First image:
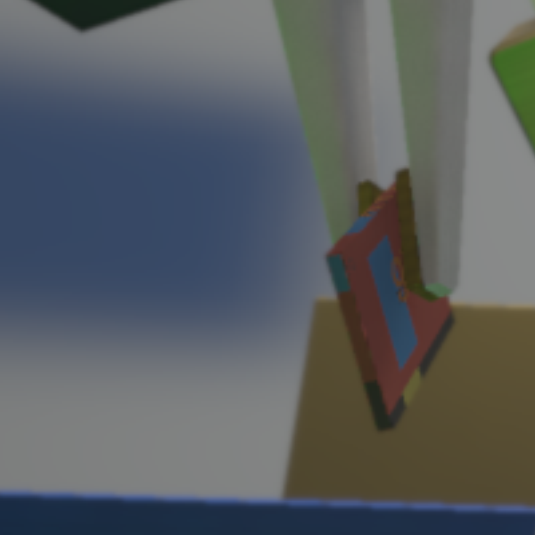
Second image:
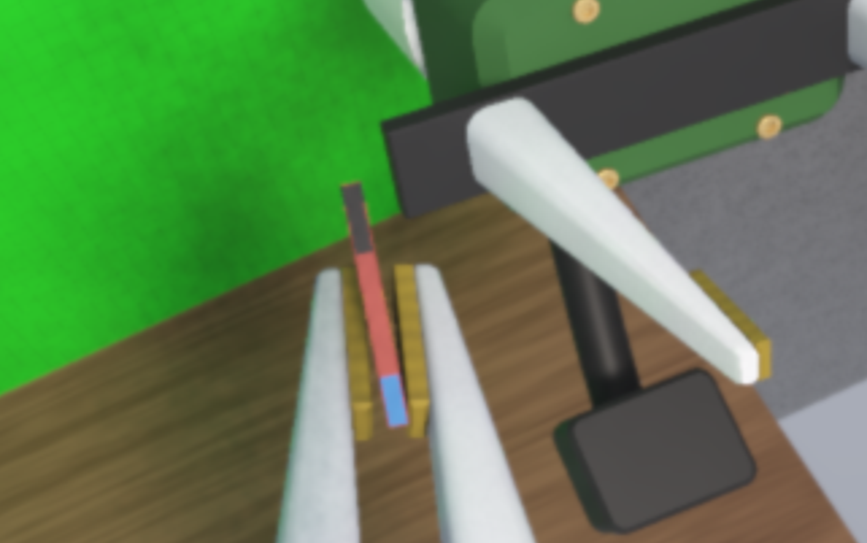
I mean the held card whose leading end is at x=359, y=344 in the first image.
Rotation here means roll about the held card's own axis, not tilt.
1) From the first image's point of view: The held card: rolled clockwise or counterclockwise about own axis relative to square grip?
Clockwise

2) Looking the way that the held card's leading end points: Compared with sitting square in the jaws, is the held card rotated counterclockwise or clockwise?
Counterclockwise

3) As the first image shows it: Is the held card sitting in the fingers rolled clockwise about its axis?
Yes

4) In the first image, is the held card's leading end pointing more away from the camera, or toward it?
Toward
